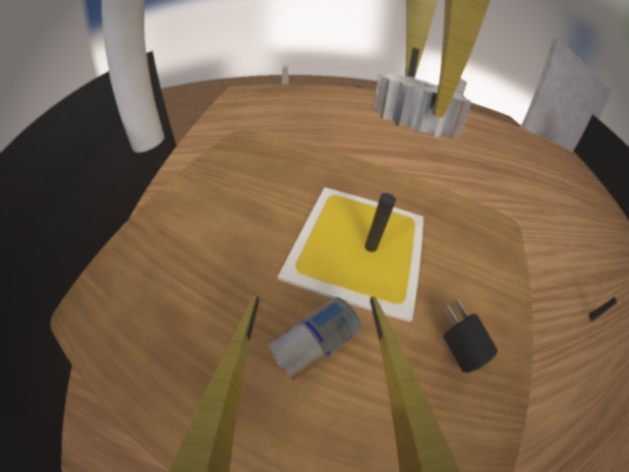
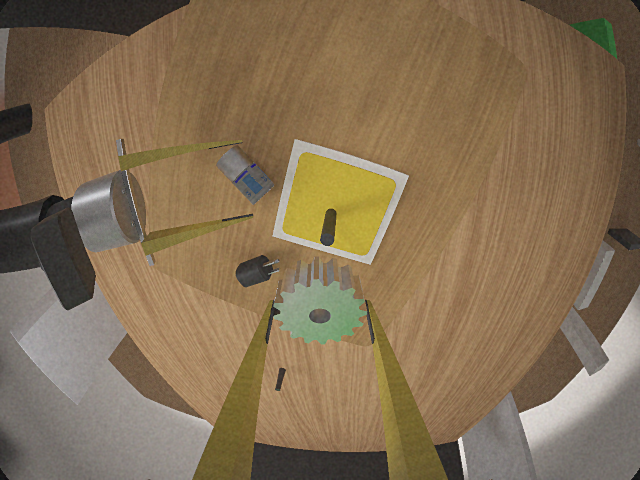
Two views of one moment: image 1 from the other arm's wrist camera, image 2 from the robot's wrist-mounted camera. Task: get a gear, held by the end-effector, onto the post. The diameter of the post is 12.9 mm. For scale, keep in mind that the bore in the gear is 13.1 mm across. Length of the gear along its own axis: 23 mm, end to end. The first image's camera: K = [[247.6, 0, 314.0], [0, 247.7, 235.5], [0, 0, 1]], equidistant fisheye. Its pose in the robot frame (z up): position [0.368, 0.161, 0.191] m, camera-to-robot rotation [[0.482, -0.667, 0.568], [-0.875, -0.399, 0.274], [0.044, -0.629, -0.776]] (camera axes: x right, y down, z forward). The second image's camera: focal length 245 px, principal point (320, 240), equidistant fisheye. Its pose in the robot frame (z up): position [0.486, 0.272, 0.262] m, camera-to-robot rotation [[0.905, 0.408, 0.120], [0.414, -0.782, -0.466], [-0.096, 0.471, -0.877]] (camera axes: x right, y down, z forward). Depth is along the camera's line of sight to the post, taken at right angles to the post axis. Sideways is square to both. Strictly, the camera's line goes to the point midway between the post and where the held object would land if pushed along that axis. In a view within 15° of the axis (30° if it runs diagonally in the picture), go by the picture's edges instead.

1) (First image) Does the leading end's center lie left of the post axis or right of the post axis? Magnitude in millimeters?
3 mm right
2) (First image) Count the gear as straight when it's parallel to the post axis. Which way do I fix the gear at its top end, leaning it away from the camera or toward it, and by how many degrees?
Toward the camera, 5°
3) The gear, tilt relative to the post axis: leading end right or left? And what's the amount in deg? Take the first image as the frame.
2 deg right
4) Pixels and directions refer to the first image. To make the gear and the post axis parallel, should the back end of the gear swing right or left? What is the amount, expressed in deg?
2 deg right
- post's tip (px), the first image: (388, 198)
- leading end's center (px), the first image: (417, 119)
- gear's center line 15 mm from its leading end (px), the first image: (423, 96)
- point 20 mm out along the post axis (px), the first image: (394, 177)
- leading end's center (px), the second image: (320, 292)
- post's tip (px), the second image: (327, 239)
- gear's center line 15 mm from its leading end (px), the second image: (320, 307)
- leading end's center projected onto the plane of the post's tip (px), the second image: (327, 243)
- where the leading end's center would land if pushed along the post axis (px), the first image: (392, 198)
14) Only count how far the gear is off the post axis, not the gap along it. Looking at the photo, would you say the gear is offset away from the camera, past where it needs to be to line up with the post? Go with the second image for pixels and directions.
Yes
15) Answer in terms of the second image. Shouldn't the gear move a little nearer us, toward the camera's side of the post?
Yes
